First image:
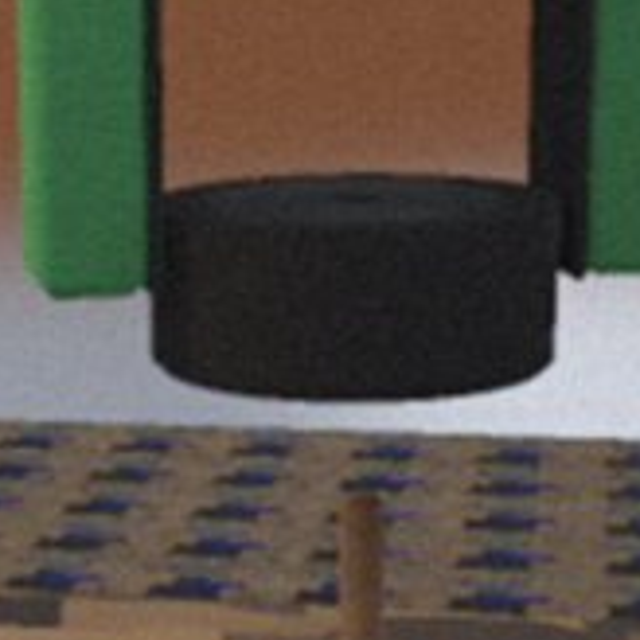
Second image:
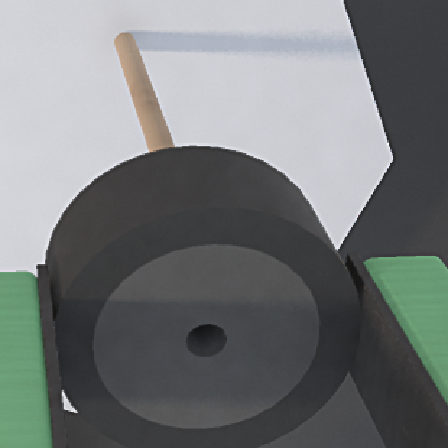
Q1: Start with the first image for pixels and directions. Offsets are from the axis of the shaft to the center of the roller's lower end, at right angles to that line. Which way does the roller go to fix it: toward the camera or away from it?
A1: Away from the camera, 2.5 mm.
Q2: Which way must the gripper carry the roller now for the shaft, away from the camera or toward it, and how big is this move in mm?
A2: Away from the camera, 2.5 mm.
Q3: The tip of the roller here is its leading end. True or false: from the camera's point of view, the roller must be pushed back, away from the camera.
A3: True
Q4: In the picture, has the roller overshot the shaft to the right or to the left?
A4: It has overshot to the left.
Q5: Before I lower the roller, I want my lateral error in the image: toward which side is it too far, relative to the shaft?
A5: The left.
